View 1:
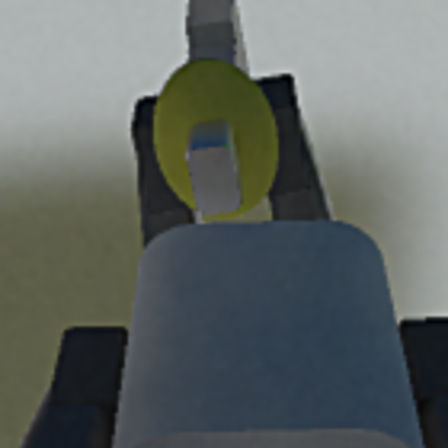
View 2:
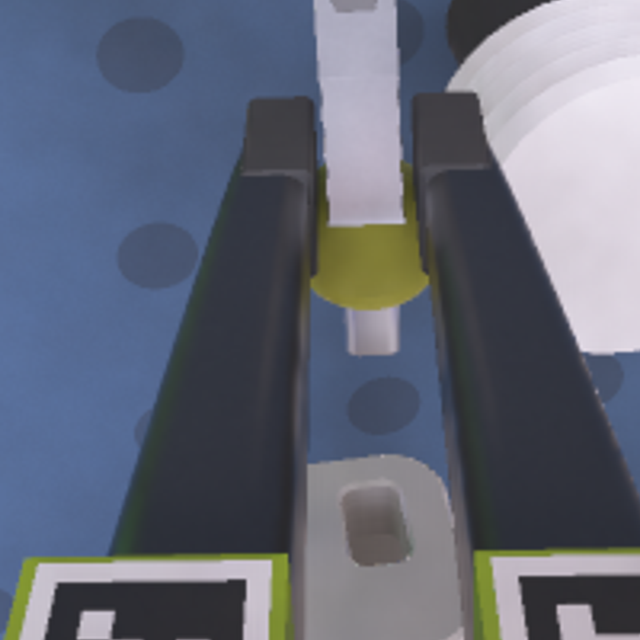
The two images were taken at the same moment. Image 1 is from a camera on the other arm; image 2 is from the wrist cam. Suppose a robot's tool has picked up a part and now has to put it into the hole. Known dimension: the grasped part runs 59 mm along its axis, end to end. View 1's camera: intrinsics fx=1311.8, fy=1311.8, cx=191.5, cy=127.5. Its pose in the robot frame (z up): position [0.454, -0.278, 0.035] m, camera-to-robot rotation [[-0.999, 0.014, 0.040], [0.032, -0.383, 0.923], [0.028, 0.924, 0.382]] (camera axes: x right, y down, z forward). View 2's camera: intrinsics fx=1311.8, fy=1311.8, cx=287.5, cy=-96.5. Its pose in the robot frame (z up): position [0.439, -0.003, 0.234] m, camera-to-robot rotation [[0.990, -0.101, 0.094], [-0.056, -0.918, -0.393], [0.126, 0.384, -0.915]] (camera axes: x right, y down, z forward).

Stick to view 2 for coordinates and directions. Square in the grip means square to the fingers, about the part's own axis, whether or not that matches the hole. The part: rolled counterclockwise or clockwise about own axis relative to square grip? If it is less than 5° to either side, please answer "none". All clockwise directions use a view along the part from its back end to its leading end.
none
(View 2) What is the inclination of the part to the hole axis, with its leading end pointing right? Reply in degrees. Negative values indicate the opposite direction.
1
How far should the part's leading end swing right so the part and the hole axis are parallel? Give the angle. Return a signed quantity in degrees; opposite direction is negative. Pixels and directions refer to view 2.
-1
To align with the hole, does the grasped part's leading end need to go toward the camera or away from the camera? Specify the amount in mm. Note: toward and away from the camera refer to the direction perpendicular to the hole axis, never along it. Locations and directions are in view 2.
3.2 mm toward
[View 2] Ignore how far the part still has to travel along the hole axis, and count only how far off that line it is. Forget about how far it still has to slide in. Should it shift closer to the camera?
Yes
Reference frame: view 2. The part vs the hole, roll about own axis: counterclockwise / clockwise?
Clockwise
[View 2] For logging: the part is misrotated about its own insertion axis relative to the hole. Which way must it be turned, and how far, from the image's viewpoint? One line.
counterclockwise 8 degrees
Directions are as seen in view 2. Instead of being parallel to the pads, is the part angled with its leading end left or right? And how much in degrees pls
1° right
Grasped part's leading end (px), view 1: [213, 181]
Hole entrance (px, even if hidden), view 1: [220, 300]
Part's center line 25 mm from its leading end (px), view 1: [217, 111]
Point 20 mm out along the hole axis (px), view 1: [221, 225]
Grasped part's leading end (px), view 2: [372, 325]
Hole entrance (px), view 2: [375, 521]
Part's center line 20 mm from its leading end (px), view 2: [364, 181]
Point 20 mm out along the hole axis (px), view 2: [369, 396]
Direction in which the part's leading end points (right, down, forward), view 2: [0.07, 0.93, 0.37]
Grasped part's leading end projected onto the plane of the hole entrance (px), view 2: [379, 500]
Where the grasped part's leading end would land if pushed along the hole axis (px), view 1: [210, 278]
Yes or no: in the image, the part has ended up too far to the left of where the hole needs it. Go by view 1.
Yes
